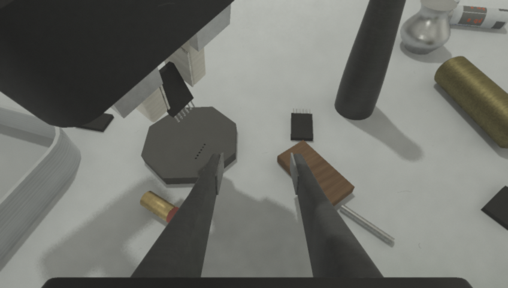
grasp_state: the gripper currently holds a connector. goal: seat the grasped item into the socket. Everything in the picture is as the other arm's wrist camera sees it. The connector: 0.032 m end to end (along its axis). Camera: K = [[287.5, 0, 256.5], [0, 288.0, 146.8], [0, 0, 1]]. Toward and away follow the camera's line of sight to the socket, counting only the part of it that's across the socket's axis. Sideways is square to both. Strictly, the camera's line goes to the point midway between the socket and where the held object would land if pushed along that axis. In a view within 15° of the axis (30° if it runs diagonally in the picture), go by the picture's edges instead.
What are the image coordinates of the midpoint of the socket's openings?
[200, 151]
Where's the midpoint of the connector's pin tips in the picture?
[186, 114]
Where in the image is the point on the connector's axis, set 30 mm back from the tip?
[161, 74]
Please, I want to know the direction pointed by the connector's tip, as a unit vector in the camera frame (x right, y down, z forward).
[0.22, 0.55, 0.80]
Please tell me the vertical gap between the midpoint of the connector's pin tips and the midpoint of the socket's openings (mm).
40.3 mm
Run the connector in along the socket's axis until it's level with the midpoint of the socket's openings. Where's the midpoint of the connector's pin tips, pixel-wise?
[199, 155]
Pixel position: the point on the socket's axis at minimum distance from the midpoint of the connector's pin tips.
[187, 109]
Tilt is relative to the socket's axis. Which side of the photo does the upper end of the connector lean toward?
The left.
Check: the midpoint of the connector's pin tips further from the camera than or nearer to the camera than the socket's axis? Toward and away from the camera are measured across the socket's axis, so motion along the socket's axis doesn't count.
nearer
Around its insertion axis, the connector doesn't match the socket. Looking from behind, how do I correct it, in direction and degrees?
Counter-clockwise by 18.2°
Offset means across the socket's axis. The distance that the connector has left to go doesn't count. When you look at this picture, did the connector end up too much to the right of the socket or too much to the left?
left
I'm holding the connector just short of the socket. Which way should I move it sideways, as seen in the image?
Right.
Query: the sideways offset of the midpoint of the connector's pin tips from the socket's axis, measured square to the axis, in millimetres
3.8 mm
